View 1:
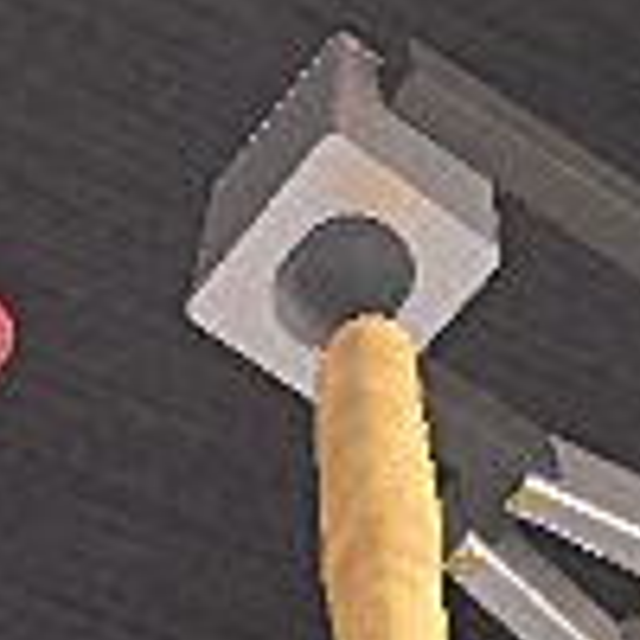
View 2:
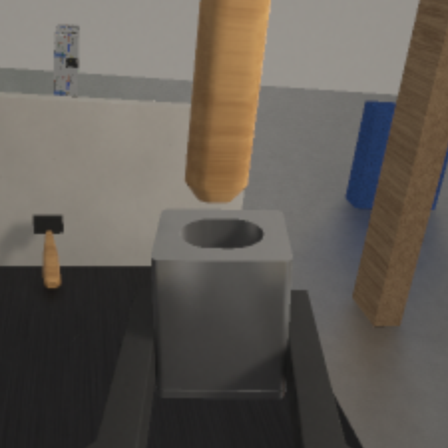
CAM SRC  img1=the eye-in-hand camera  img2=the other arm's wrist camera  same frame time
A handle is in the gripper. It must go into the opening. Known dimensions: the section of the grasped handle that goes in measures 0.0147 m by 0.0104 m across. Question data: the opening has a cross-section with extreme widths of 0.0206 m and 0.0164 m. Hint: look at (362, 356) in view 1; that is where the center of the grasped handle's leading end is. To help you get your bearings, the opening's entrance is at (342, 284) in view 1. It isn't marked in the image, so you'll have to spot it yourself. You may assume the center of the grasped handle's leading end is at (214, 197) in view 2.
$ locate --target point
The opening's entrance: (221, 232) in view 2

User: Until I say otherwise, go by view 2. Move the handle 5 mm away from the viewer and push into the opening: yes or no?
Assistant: No. Swing the handle's rear end 5 degrees to the left, pivoting on its leading end. Twist it 14 degrees clockwise, as seen from its rear end. Then make that move, and slide it straight in.
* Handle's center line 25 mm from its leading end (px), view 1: (371, 445)
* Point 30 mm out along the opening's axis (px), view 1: (335, 398)
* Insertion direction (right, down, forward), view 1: [0.01, -0.51, 0.86]
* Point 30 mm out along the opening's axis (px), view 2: (222, 114)
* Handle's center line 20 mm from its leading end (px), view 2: (223, 114)
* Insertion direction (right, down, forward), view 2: [0.00, 0.93, 0.36]
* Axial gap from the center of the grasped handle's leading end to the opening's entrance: 12 mm
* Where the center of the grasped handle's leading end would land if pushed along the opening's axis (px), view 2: (214, 241)
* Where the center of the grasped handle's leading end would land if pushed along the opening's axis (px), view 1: (363, 315)

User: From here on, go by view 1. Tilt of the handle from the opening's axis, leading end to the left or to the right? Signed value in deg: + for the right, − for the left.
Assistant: -3

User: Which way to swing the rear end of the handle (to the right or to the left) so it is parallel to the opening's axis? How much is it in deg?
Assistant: 3 degrees left
